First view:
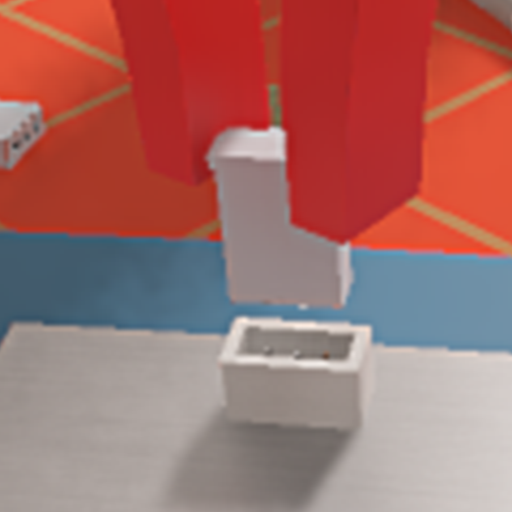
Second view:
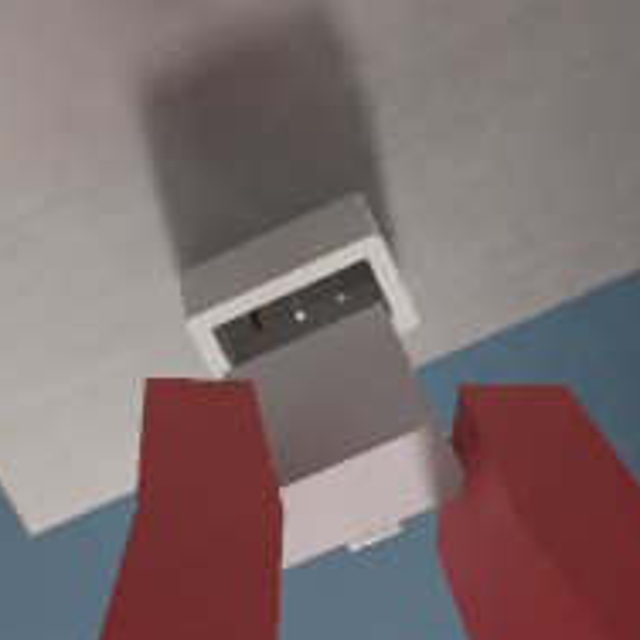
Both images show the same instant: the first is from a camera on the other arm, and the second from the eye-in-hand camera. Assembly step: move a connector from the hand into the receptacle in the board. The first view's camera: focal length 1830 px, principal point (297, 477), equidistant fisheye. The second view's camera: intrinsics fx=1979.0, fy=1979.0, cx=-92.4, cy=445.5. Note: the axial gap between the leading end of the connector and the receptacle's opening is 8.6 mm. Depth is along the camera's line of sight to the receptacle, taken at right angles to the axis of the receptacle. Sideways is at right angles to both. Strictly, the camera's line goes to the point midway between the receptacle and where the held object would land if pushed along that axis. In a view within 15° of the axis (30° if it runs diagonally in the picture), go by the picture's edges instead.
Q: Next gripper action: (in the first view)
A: It's lined up and straight, so slide it straight in.
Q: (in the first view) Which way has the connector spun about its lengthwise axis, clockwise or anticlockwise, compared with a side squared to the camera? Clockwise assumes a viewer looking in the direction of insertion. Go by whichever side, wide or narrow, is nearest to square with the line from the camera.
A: clockwise
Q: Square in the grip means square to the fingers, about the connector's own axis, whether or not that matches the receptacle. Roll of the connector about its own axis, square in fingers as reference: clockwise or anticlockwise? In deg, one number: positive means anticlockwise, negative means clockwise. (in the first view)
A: 28.9
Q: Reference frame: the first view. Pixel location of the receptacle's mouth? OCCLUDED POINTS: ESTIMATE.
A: (295, 343)
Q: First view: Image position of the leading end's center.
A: (291, 292)
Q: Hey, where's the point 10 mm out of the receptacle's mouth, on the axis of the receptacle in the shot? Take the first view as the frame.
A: (290, 284)
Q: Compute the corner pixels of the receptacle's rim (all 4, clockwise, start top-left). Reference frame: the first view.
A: (245, 325), (356, 332), (347, 362), (234, 354)
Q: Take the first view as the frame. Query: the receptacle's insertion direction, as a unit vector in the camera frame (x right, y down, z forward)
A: [0.07, 0.77, 0.64]
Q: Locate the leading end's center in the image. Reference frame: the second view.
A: (315, 365)
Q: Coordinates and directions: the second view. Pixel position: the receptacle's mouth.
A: (302, 323)
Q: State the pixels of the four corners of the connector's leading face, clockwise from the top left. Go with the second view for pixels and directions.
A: (221, 371), (381, 299), (410, 358), (251, 428)
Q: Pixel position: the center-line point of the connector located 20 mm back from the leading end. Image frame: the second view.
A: (349, 477)
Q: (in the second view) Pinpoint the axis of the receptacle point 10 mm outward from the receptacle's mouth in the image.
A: (317, 371)
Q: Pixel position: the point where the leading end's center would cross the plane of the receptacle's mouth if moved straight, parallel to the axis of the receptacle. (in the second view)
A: (302, 323)
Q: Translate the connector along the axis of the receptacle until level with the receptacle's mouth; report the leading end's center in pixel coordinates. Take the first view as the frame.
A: (295, 343)
